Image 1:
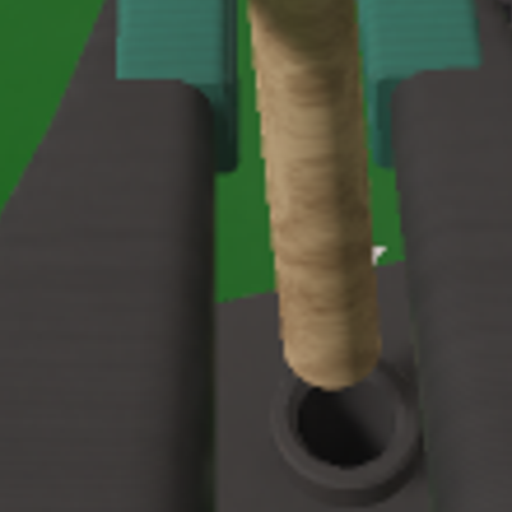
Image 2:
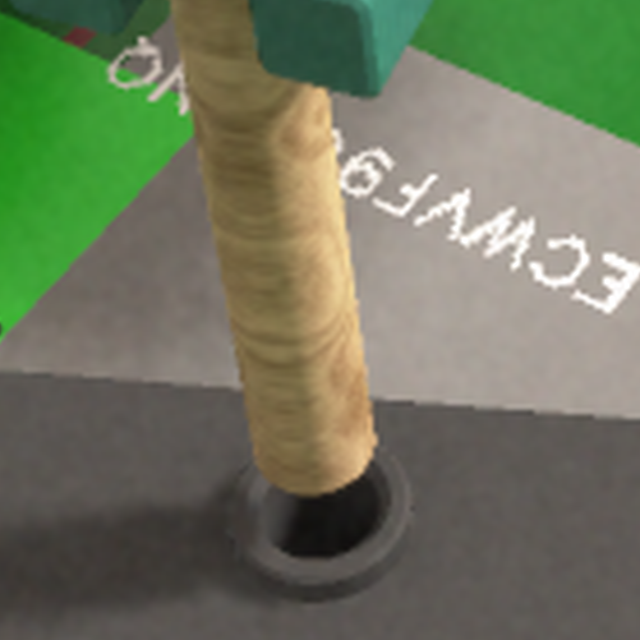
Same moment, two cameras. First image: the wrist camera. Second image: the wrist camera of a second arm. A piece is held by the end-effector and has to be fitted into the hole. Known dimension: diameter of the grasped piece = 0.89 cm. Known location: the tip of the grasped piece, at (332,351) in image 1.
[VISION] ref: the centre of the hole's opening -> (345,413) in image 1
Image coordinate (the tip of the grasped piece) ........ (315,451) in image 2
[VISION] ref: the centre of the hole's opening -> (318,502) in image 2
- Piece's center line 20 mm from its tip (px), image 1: (318,186)
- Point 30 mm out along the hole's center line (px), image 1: (328,167)
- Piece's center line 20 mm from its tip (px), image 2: (287,281)
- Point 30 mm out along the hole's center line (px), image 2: (272,250)
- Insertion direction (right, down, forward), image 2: [0.02, 0.70, 0.71]
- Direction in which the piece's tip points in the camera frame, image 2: [0.01, 0.70, 0.71]
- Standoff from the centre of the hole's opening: 7 mm
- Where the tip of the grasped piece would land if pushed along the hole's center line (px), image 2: (325,509)
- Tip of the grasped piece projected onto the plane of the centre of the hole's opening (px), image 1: (336,408)

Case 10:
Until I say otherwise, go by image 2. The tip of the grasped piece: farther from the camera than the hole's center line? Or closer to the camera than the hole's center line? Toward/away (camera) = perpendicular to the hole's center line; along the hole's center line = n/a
Closer

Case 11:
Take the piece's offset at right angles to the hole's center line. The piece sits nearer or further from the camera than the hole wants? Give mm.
Nearer, 1 mm.
